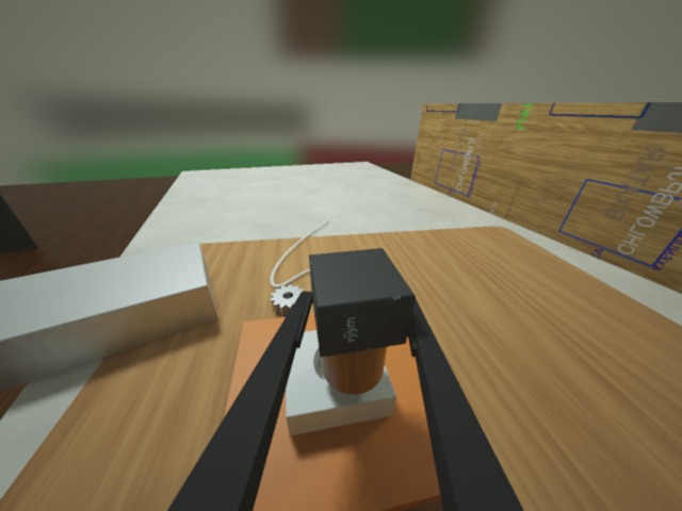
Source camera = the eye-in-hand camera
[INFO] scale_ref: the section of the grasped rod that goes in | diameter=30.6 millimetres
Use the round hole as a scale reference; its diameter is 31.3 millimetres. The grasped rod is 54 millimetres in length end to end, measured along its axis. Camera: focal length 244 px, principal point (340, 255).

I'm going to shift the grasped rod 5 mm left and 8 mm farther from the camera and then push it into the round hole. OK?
Yes. It's already straight, so go ahead.
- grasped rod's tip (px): (352, 363)
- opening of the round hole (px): (342, 359)
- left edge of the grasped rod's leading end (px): (321, 361)
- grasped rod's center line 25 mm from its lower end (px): (353, 327)
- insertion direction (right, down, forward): [-0.02, 0.85, 0.52]
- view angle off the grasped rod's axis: 35°
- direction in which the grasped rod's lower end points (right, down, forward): [0.00, 0.86, 0.52]
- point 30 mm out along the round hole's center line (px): (343, 319)
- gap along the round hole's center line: 9 mm
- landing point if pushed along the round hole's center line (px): (351, 374)
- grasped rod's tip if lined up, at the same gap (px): (342, 348)
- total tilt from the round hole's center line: 1°
